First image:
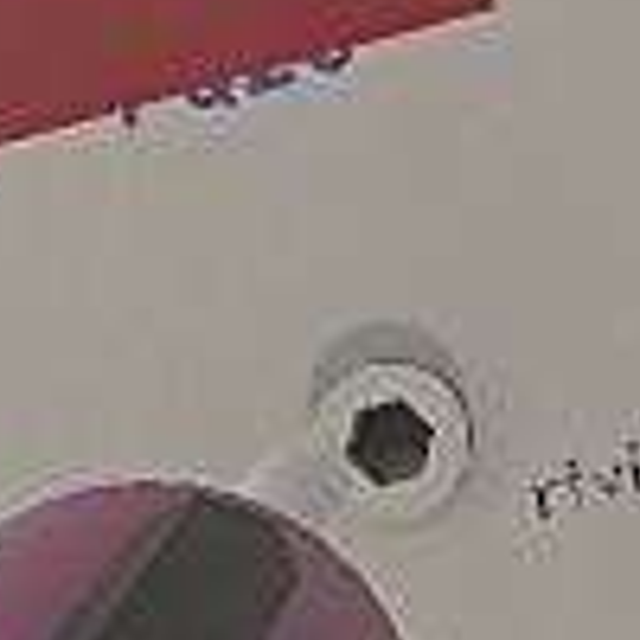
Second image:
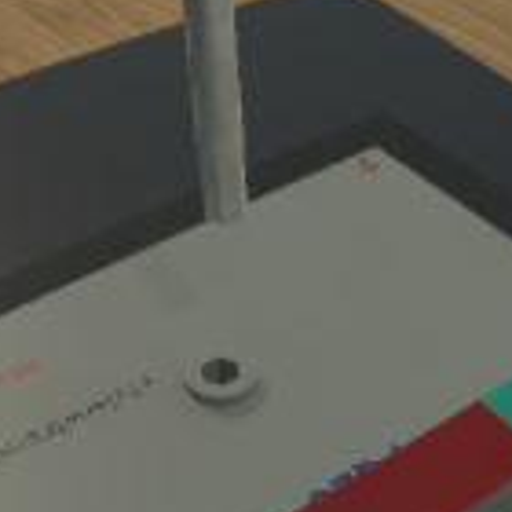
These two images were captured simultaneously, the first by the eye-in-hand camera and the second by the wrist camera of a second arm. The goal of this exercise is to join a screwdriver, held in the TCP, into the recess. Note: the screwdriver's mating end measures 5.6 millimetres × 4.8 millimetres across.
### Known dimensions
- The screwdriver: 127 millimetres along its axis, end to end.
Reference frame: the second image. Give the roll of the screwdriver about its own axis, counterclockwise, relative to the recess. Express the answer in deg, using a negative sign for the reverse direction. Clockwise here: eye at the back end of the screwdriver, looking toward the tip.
-15
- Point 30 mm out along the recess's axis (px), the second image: (213, 198)
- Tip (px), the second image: (226, 215)
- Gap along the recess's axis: 29 mm
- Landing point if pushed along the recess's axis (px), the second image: (232, 383)
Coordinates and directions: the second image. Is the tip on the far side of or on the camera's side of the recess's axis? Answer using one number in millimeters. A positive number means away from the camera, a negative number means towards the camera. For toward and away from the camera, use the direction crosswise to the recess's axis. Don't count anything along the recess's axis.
-3
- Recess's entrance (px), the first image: (389, 443)
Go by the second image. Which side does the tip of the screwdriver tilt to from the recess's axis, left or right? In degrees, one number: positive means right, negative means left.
+3
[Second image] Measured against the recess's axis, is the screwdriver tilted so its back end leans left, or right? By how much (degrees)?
3 deg left
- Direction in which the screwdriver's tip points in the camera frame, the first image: [-0.10, 0.03, 0.99]
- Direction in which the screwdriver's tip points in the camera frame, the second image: [0.01, 0.75, 0.66]
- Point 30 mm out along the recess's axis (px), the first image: (317, 526)
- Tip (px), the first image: (307, 471)
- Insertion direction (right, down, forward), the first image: [-0.05, 0.05, 1.00]
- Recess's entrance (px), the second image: (220, 371)
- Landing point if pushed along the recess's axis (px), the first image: (378, 397)
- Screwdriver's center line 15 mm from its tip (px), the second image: (217, 112)
